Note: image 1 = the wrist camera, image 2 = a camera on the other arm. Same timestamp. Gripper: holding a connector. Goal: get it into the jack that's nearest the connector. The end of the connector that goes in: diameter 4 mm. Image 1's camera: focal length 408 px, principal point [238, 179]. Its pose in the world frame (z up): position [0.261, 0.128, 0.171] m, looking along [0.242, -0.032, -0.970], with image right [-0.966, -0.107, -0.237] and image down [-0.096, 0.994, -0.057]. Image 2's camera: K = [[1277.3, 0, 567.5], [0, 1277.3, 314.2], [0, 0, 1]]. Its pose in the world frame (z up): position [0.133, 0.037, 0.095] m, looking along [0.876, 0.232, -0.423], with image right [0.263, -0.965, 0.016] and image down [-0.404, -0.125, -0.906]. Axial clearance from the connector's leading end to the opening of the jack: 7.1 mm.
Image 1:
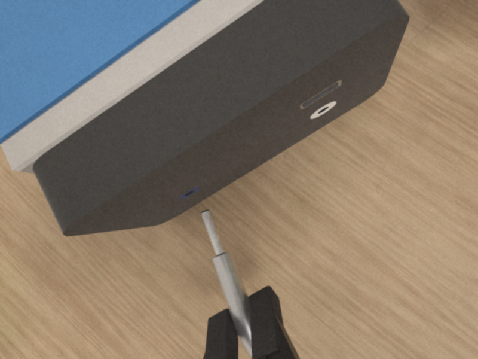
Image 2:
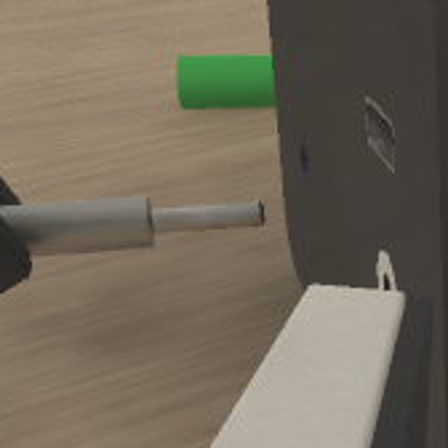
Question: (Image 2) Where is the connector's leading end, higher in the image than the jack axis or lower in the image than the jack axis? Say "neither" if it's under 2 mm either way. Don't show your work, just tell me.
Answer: Lower

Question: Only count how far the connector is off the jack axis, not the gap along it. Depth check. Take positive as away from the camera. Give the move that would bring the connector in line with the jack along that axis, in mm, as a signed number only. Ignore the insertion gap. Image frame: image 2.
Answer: -3.8

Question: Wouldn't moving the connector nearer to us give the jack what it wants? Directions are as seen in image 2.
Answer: Yes

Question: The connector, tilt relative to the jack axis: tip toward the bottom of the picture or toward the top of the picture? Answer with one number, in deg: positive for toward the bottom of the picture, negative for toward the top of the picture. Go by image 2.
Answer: 2.0

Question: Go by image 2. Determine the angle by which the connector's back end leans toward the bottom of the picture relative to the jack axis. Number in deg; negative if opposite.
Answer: -2.0

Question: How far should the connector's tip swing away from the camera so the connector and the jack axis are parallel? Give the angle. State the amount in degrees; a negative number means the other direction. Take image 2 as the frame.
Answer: 8.9

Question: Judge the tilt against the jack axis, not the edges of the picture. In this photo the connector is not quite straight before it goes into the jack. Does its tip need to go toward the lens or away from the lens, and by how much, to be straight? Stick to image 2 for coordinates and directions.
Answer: Away from the lens, 8.9°

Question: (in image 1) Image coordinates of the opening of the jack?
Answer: [190, 192]

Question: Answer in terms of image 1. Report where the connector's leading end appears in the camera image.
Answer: [204, 210]

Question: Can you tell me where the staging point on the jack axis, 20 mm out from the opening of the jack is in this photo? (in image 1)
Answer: [216, 241]

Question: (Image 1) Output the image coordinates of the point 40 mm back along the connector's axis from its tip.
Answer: [241, 310]

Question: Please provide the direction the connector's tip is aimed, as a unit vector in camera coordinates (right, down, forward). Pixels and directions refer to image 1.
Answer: [-0.35, -0.93, 0.12]

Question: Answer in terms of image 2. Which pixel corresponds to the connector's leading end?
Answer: [264, 213]

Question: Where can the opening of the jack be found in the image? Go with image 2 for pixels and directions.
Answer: [304, 158]

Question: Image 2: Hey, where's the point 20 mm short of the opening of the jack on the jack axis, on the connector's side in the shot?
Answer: [177, 171]

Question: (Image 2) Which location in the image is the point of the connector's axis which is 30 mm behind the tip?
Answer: [72, 227]

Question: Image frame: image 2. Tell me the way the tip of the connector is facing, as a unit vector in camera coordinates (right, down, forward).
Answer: [0.98, -0.09, 0.19]

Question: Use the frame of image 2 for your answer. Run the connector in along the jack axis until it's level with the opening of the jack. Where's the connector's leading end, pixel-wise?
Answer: [307, 208]

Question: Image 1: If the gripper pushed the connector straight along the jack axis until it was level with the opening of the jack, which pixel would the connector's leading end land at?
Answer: [196, 194]

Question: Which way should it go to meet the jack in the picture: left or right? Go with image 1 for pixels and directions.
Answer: Left

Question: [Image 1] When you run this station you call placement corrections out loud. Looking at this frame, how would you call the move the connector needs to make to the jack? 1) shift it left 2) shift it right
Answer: 1
